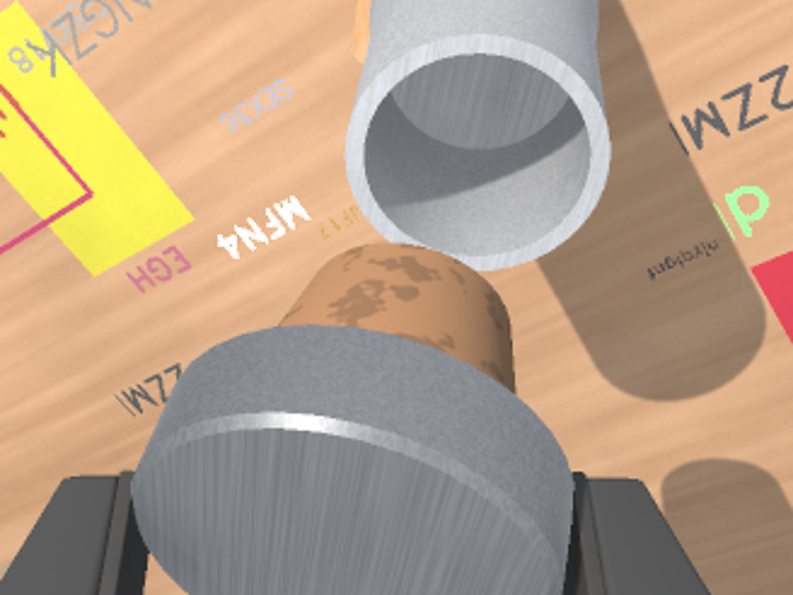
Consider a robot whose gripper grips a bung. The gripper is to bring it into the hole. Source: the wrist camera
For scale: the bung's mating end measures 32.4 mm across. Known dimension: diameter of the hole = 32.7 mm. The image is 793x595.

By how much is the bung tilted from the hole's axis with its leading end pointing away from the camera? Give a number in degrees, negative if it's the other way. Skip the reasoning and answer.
-9

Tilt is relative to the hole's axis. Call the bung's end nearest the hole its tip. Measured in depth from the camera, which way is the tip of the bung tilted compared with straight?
Toward the camera
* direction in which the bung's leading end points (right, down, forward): [0.23, -0.72, 0.65]
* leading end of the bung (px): (407, 321)
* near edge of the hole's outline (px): (486, 53)
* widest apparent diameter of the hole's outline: 227 px
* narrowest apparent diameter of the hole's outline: 201 px
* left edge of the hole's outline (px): (363, 152)
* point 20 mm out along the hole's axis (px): (472, 235)

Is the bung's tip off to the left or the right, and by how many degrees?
The right, 7°
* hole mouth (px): (475, 161)

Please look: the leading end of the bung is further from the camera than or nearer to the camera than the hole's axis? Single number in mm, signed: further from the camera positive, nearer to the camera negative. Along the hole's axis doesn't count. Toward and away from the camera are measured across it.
4
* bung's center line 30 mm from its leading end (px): (350, 521)
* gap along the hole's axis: 35 mm
